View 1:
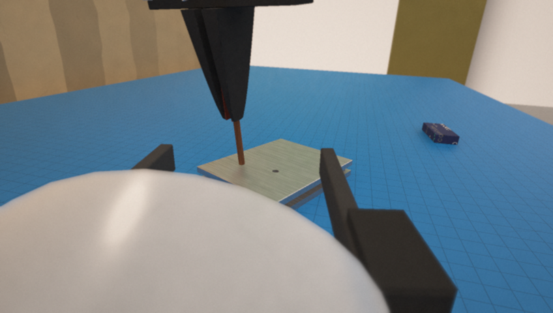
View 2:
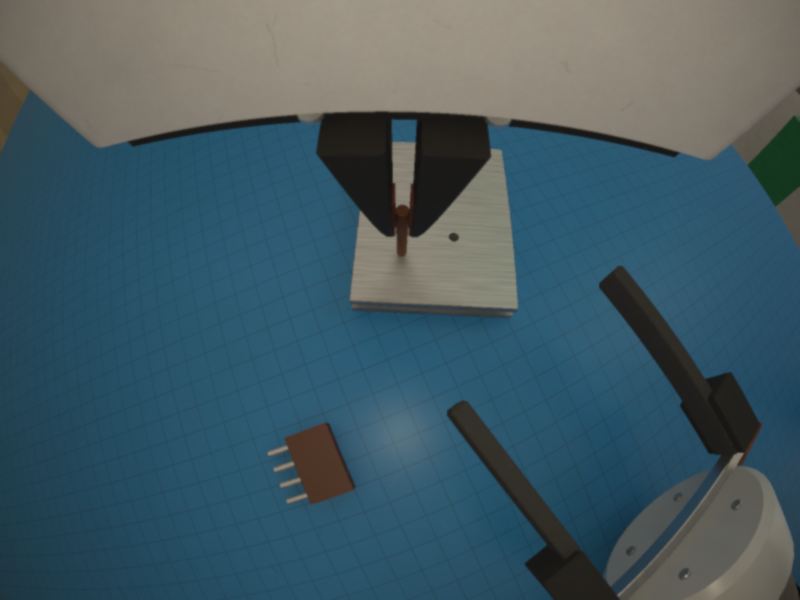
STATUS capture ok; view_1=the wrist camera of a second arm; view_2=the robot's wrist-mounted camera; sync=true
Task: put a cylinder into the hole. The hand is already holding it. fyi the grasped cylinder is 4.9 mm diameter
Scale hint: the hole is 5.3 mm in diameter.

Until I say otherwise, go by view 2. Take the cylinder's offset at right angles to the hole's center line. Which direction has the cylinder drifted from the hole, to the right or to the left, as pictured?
It has drifted to the left.
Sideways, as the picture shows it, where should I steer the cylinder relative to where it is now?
Further right
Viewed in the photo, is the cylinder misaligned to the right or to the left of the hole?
Left
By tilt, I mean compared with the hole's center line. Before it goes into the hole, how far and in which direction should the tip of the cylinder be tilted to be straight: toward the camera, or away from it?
9° toward the camera
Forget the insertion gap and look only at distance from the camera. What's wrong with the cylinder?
Too close to the camera.
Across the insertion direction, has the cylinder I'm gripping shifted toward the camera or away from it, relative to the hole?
It has shifted toward the camera.
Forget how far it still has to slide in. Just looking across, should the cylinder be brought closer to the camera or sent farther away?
farther away
